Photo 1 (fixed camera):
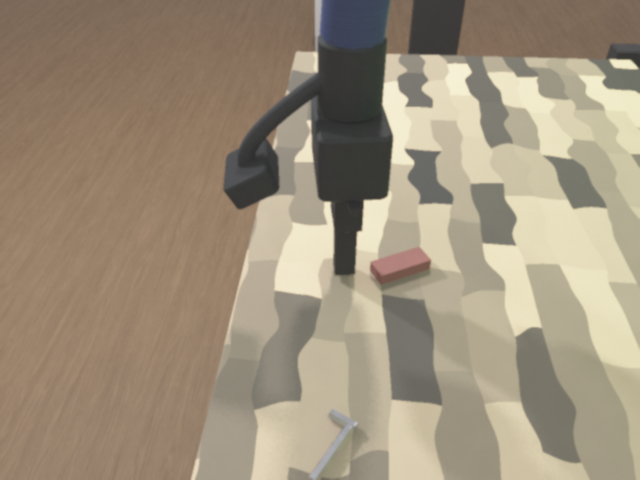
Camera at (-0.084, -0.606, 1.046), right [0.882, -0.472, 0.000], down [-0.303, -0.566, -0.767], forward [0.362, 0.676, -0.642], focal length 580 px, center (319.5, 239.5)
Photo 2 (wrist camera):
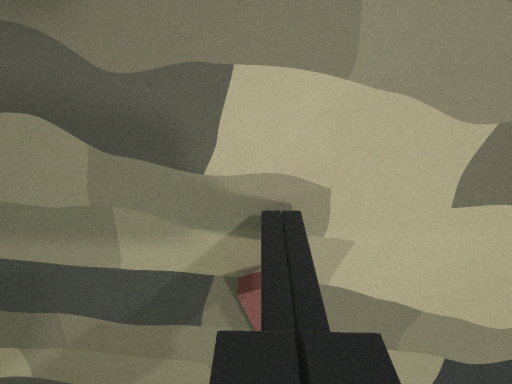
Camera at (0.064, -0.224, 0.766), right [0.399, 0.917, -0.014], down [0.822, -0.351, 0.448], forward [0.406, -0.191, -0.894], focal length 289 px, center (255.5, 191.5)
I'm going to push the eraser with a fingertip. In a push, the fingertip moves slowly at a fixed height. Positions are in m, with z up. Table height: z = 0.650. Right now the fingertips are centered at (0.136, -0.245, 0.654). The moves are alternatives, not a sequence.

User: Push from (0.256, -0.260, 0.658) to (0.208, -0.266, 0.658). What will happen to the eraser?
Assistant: It slides along with almost no turn.

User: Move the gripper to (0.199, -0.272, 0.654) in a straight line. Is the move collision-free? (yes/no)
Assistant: no

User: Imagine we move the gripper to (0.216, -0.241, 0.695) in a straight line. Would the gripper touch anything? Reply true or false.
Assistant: false
